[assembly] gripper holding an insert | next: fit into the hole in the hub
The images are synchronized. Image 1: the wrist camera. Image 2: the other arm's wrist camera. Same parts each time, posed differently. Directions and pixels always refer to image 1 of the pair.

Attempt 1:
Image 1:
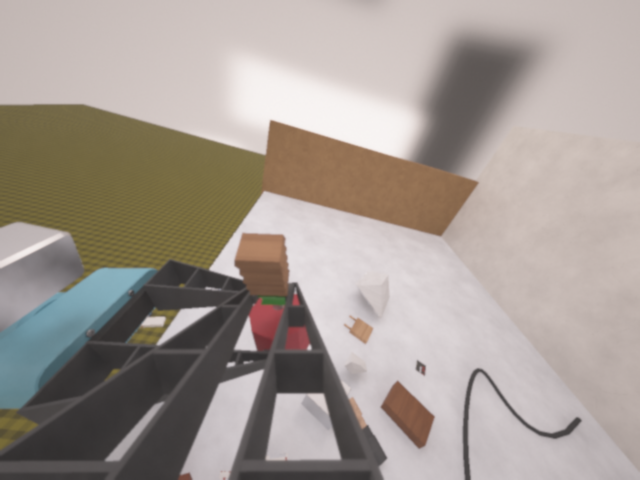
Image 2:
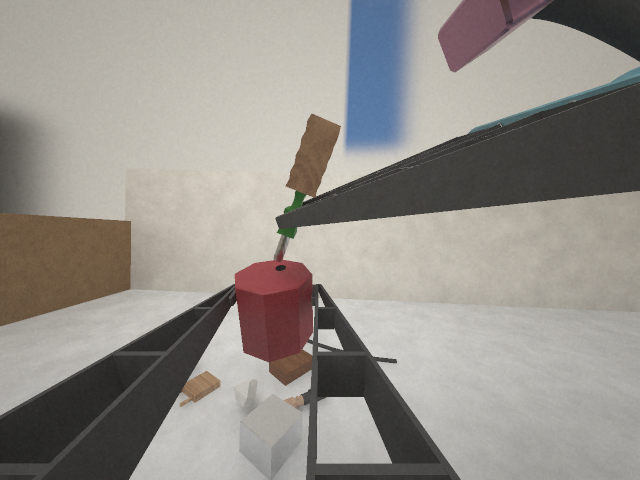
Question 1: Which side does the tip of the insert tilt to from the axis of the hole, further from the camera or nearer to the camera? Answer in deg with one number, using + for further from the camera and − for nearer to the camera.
21

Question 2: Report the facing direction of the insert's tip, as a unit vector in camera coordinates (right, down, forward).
[-0.06, 0.60, 0.80]

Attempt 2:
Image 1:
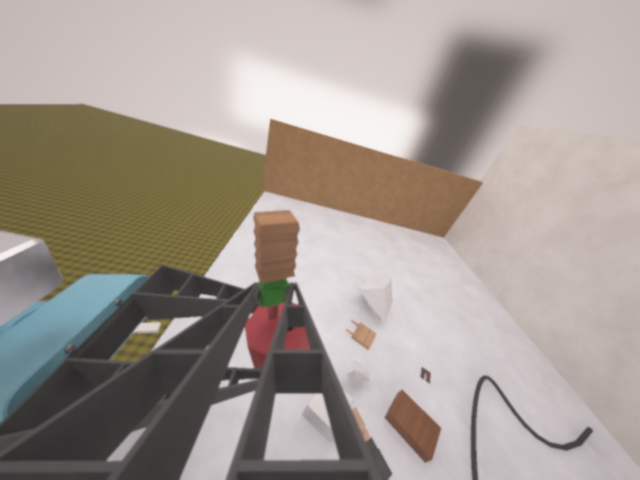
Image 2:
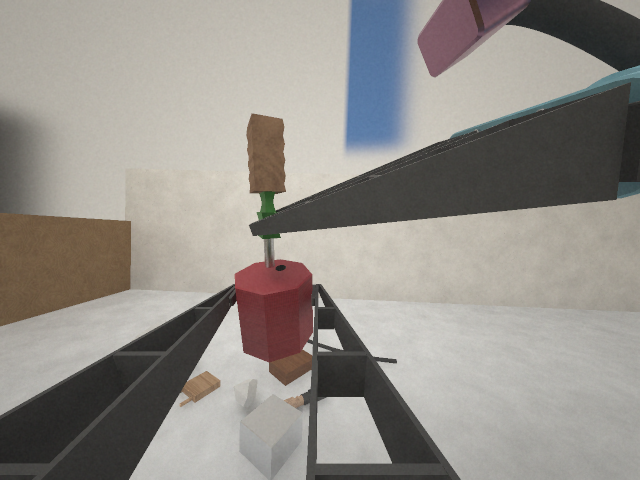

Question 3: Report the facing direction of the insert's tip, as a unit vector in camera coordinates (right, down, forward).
[-0.14, 0.84, 0.52]
